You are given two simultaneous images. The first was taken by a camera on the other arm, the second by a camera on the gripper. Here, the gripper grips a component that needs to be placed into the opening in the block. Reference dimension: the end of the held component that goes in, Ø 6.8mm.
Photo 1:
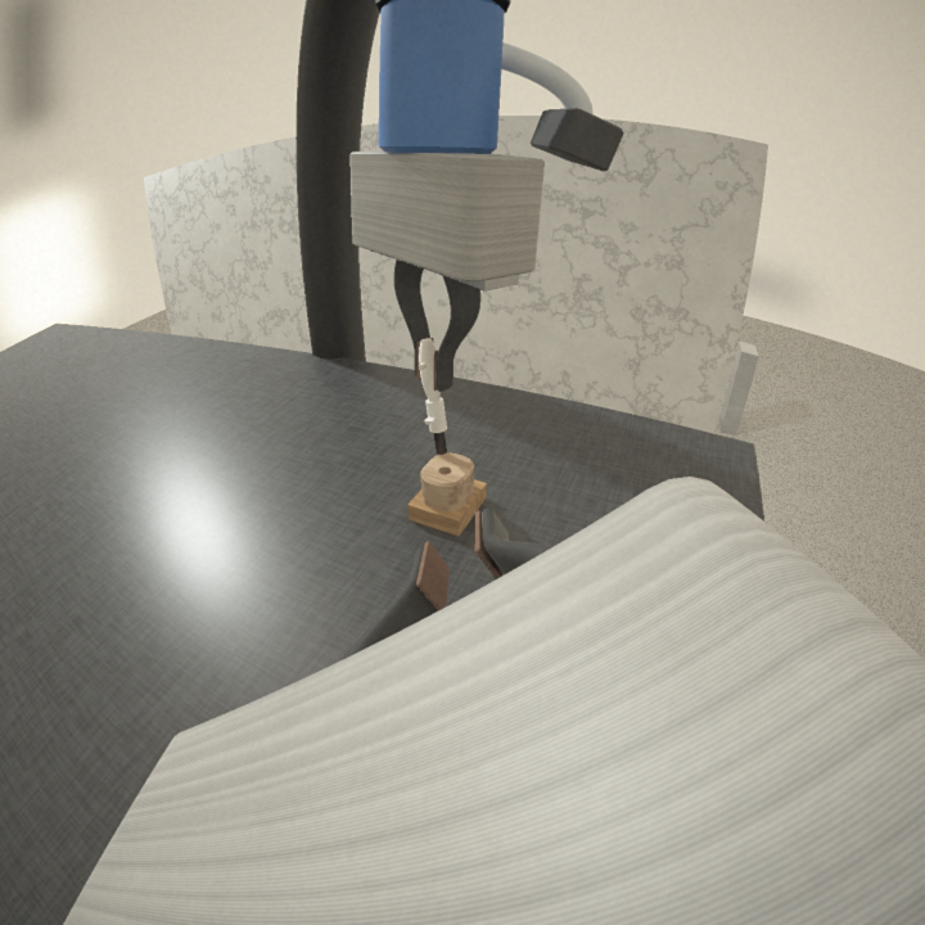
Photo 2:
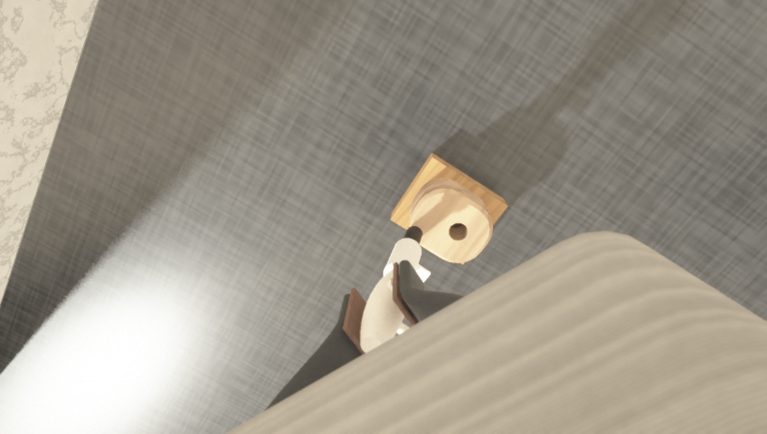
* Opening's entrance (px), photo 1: (445, 470)
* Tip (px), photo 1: (441, 452)
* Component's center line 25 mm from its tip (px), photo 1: (436, 415)
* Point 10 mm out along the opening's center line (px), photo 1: (444, 456)
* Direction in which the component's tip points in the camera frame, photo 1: [0.11, 0.89, 0.45]
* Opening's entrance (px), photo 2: (458, 231)
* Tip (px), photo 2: (414, 233)
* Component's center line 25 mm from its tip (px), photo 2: (403, 262)
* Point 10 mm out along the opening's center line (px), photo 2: (460, 240)
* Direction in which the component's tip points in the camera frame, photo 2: [0.22, -0.39, 0.89]
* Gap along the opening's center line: 1.1 mm
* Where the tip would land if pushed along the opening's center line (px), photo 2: (414, 232)
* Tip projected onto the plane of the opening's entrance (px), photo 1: (441, 453)
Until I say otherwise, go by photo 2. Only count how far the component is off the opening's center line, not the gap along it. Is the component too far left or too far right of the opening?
left
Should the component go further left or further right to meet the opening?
right
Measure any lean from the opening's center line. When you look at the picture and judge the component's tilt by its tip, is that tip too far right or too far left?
The tip is too far right.
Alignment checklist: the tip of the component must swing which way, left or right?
left
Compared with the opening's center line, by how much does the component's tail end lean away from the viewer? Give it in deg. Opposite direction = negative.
4
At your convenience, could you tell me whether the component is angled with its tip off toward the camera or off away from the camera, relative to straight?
Toward
